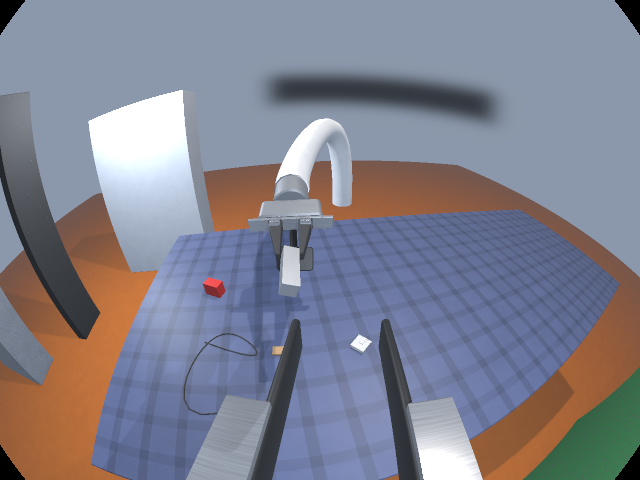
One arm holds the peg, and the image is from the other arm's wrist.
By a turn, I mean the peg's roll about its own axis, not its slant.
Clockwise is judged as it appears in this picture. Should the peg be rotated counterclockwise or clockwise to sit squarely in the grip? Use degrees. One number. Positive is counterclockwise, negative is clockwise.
17
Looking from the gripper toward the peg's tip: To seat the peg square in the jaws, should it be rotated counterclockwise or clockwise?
Clockwise
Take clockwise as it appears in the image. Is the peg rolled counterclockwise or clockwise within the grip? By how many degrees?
Clockwise, 17°
